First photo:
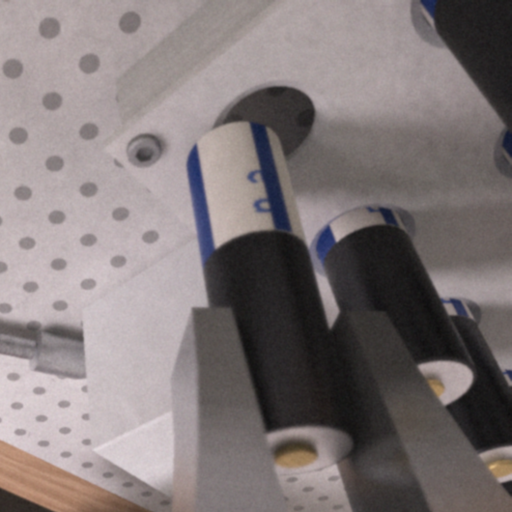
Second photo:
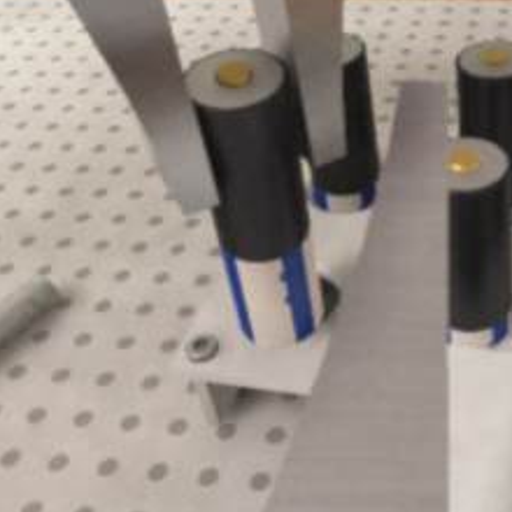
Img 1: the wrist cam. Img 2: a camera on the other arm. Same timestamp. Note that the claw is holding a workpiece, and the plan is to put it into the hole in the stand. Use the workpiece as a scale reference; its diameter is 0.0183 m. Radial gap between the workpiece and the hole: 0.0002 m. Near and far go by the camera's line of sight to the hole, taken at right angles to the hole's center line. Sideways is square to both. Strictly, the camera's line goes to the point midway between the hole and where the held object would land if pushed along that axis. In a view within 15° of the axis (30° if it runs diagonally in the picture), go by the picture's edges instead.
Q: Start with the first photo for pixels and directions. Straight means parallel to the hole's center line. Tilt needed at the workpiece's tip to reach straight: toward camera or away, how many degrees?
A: Away, 5.6°
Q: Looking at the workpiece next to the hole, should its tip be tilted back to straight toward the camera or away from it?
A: Its tip should be tilted back away from the camera.
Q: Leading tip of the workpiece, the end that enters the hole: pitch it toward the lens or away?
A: Away
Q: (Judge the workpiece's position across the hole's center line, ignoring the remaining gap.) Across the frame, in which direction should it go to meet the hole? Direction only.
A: right
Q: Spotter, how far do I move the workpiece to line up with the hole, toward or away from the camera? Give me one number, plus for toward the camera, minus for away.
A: +1 mm
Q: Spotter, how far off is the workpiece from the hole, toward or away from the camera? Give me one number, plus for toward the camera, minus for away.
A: -1 mm
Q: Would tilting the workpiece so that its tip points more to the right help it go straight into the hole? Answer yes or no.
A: no
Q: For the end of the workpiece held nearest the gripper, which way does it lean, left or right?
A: left
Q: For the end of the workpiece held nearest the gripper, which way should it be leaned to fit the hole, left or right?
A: right
